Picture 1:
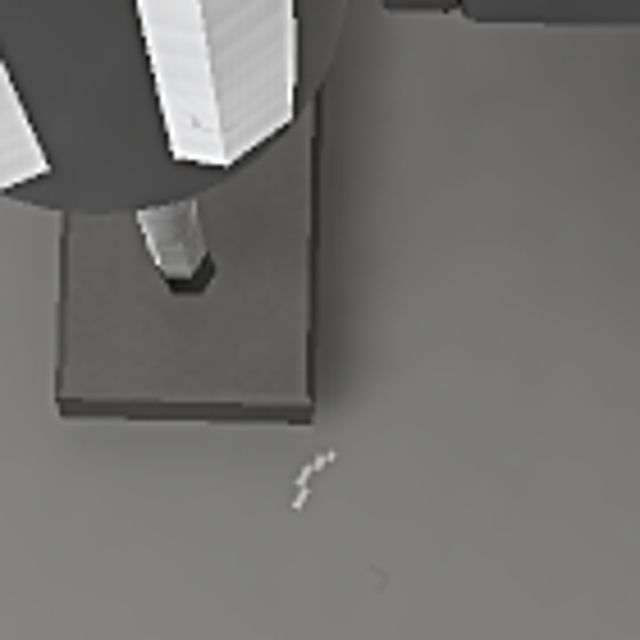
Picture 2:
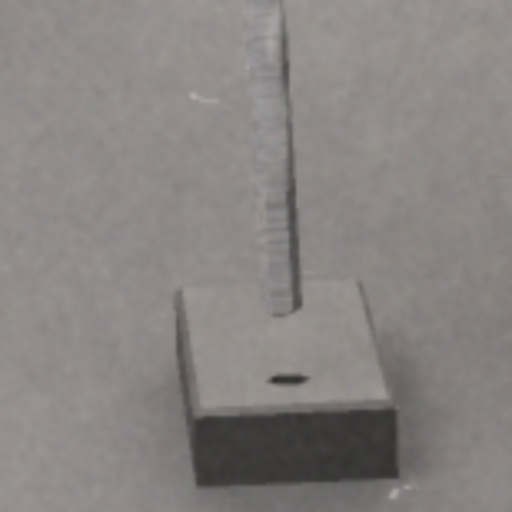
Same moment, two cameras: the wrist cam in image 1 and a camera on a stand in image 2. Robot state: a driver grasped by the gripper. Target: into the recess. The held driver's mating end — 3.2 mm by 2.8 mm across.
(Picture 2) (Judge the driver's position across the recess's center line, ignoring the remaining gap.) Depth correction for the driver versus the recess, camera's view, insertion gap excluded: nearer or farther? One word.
farther
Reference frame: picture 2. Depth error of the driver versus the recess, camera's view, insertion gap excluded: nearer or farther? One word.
nearer
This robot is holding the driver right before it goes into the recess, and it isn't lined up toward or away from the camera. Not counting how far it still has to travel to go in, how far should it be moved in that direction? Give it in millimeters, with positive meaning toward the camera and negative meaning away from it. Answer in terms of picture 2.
-1 mm
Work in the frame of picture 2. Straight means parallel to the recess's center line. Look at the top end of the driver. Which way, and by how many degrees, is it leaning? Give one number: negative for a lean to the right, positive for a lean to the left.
+2°
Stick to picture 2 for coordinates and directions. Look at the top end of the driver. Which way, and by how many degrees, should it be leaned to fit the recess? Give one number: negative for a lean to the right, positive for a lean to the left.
-2°
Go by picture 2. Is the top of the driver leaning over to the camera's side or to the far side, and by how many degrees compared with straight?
To the camera's side, 4 degrees.
